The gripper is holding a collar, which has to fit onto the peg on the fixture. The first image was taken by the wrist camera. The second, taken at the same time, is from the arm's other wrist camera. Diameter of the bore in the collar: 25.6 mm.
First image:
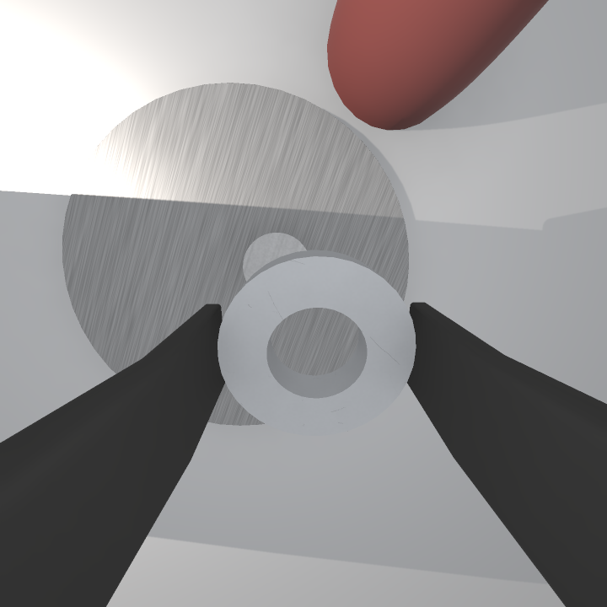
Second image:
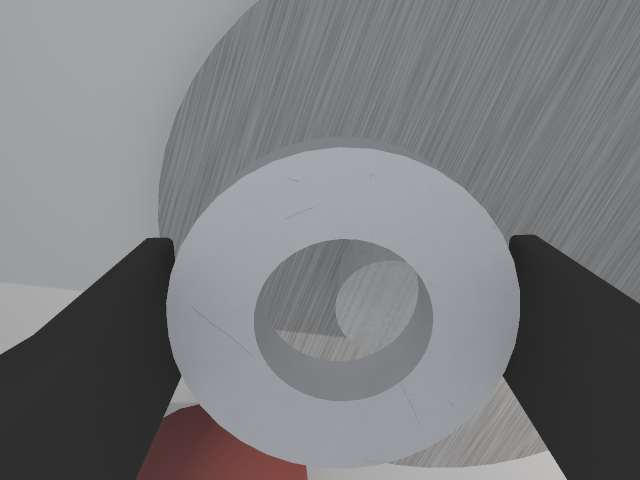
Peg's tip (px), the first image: (277,267)
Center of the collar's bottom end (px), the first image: (314,336)
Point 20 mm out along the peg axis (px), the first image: (279,273)
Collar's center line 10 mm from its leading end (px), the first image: (316,352)
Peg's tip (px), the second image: (390,310)
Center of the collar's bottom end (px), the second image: (339,292)
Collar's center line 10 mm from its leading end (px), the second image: (343,319)
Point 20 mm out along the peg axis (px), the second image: (393,367)
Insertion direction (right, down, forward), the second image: [0.09, -0.39, 0.91]
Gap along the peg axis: 25.0 mm
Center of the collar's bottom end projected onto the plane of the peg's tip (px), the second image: (346,232)
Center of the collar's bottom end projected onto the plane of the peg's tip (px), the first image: (304,315)
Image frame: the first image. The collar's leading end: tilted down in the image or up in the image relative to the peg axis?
Up
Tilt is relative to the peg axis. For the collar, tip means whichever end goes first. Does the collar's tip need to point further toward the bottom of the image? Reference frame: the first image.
Yes
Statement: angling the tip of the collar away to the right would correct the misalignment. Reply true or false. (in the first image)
false
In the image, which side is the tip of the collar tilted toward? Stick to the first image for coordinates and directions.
Right
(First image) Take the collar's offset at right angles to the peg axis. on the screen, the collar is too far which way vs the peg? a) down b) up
a
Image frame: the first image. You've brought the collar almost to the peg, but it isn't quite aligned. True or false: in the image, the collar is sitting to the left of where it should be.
False
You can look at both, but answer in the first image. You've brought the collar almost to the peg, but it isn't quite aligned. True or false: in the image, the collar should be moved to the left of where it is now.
True
